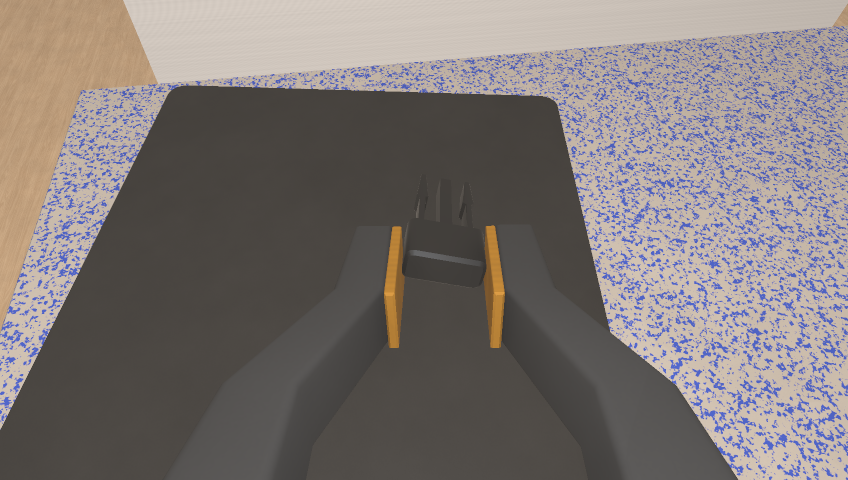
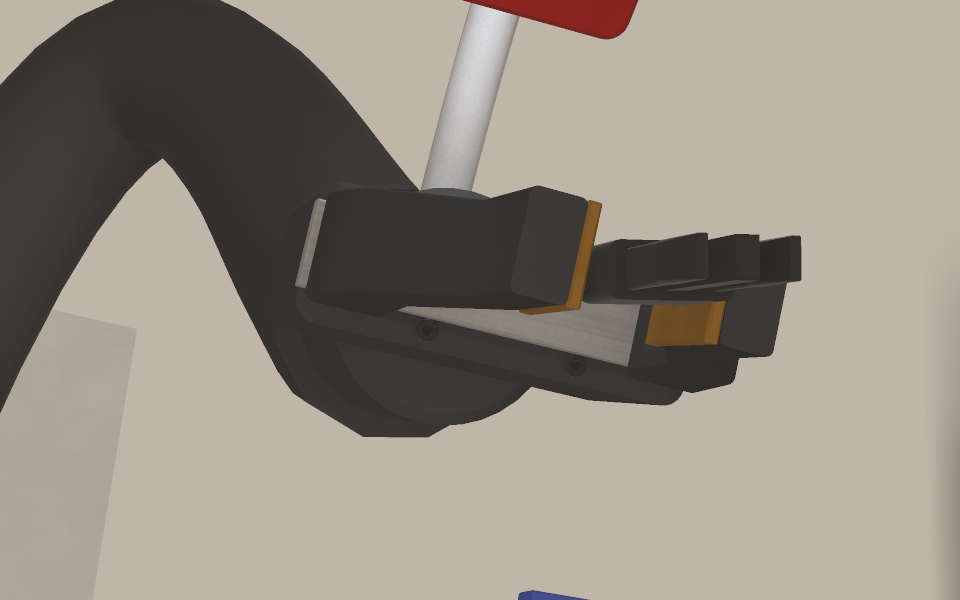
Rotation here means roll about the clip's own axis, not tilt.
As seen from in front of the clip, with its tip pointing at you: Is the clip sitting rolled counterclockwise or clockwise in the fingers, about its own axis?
counterclockwise
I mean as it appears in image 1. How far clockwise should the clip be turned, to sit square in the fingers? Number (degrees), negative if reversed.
-13
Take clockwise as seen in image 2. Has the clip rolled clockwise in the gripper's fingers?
no
